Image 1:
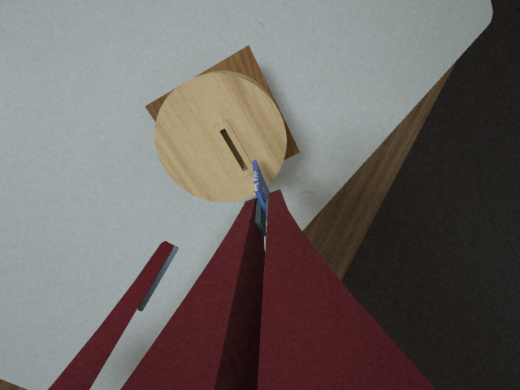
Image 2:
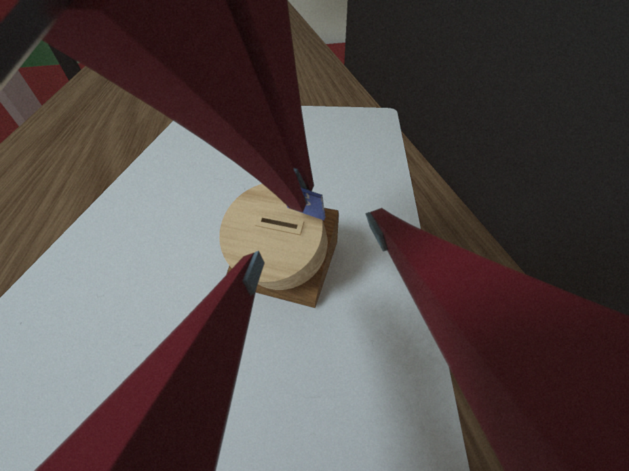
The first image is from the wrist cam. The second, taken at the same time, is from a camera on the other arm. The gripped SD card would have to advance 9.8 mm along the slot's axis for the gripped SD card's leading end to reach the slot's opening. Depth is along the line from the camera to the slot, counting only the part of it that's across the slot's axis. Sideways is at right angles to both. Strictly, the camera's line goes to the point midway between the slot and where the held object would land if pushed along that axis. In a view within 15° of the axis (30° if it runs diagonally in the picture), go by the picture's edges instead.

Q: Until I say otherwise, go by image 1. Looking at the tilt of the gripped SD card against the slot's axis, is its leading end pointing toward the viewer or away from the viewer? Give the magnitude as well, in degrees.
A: toward, 3°
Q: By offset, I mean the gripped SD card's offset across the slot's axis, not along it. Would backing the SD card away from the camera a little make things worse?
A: Yes
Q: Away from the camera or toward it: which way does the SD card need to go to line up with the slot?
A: toward
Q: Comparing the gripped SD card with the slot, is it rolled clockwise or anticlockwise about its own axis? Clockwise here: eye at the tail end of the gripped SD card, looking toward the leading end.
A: clockwise
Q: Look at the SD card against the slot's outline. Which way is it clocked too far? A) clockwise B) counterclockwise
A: A
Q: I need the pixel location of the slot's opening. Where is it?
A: (234, 150)
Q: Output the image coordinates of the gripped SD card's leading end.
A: (262, 180)
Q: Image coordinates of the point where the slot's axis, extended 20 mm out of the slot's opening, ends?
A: (231, 163)
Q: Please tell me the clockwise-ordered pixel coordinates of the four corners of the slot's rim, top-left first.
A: (219, 131), (224, 128), (248, 168), (243, 171)
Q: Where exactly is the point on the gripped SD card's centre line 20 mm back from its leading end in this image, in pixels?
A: (265, 199)
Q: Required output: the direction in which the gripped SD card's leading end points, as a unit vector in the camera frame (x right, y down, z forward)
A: [-0.06, -0.48, 0.87]
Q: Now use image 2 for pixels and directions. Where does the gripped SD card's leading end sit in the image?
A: (306, 212)
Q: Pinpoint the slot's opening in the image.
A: (279, 223)
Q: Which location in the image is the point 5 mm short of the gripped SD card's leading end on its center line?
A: (305, 209)
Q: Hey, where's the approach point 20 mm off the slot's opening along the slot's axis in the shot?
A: (270, 210)
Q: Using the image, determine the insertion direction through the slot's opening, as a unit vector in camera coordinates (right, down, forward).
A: [0.15, 0.33, 0.93]
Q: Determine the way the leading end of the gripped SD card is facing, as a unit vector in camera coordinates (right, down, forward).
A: [0.09, 0.31, 0.95]
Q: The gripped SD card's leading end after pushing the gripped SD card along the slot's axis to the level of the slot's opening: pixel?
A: (308, 218)
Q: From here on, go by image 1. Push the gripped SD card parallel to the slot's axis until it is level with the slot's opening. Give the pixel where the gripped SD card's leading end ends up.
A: (261, 173)
